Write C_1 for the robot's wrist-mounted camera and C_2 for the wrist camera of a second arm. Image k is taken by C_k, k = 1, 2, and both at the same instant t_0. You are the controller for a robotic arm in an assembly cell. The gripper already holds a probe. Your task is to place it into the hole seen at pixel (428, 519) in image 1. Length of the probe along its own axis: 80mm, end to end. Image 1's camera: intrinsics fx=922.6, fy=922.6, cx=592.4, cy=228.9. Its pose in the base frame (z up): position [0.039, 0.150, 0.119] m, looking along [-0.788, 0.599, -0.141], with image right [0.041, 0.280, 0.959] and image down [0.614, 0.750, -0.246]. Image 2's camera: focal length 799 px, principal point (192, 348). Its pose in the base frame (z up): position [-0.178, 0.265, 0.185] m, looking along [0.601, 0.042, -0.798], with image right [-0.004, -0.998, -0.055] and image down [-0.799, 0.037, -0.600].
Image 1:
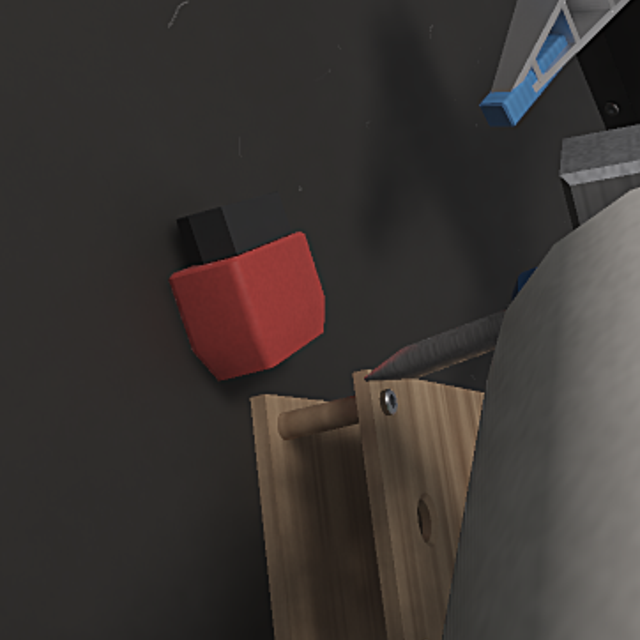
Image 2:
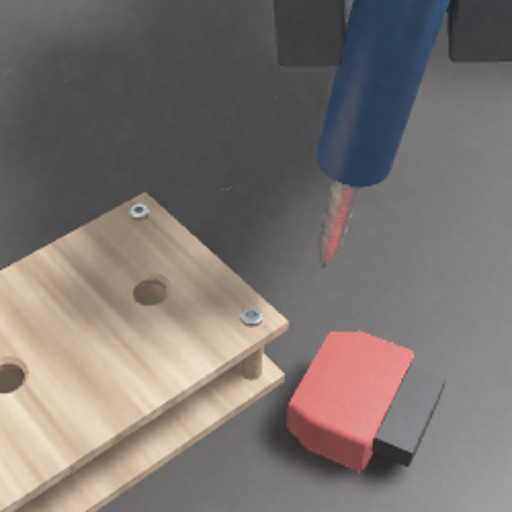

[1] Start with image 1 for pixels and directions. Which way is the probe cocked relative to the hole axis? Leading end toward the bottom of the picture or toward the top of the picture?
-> Down

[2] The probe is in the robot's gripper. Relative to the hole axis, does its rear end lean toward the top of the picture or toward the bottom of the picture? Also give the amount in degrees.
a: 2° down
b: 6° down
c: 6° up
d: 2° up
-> c

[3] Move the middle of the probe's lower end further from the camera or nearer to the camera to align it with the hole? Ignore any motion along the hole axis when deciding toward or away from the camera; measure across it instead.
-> Further
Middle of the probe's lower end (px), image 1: (365, 379)
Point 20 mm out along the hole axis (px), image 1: (532, 497)
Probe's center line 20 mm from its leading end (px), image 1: (480, 336)
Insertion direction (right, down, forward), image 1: [-0.96, 0.25, 0.14]
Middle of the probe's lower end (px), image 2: (322, 266)
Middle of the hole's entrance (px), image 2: (149, 289)
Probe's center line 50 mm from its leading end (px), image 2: (381, 64)
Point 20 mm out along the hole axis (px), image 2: (139, 223)
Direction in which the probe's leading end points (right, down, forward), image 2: [-0.06, 0.57, 0.82]
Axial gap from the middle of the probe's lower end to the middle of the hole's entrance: 0.0050 m
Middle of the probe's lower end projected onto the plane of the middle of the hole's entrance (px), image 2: (320, 282)
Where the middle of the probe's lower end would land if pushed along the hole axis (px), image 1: (336, 386)

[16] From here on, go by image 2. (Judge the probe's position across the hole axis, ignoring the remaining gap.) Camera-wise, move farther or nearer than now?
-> Nearer

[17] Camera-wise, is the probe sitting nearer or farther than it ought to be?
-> farther
